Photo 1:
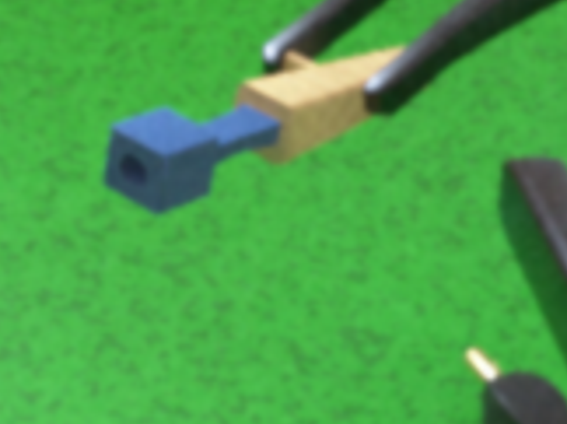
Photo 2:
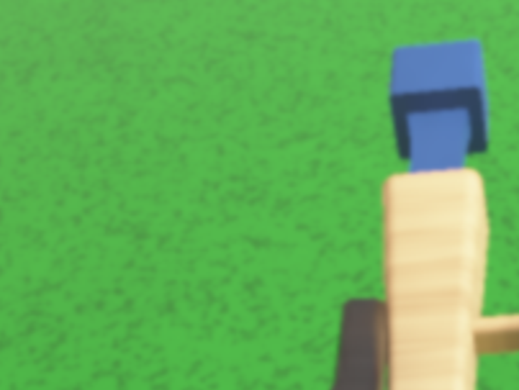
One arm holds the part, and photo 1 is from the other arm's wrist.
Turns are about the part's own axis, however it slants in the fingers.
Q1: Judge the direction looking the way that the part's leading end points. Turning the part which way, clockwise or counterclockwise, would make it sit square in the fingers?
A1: clockwise

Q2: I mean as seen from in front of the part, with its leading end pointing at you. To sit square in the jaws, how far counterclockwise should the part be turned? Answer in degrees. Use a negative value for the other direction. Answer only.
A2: +8
